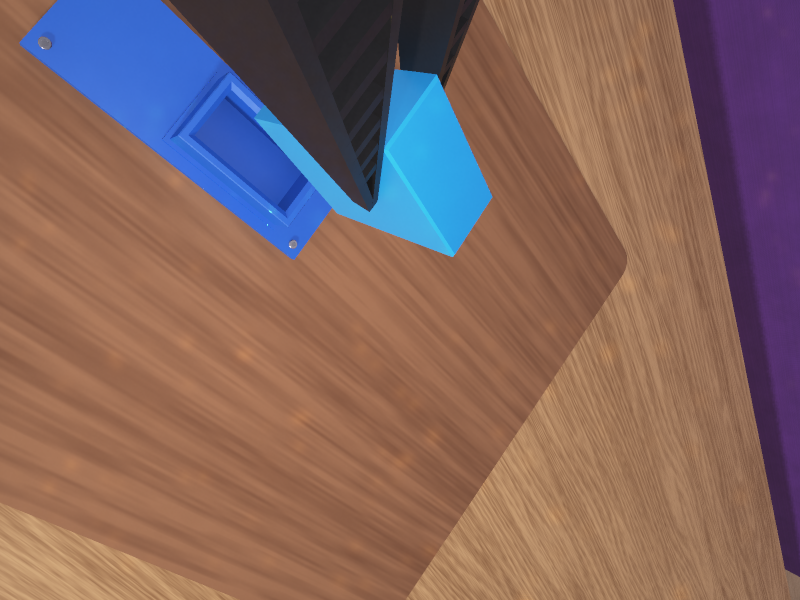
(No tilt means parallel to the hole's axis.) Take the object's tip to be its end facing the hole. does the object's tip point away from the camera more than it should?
no
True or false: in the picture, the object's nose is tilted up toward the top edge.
True
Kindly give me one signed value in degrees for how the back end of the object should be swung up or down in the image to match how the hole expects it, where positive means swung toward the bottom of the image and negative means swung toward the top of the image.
-15°
